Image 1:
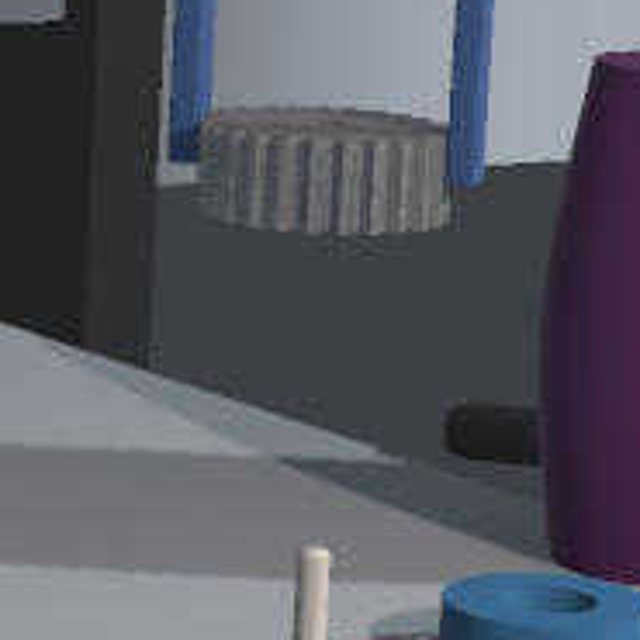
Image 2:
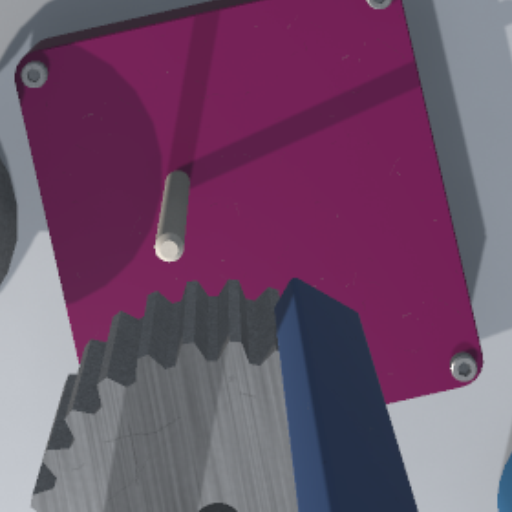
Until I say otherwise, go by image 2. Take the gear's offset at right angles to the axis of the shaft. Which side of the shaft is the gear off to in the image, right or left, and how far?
Right, 10.3 mm

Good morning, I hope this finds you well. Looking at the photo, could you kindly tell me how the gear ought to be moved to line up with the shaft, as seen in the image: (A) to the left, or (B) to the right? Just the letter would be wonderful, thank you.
A

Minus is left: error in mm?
10.3 mm

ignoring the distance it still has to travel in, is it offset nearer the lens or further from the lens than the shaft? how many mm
further from the lens, 0.9 mm
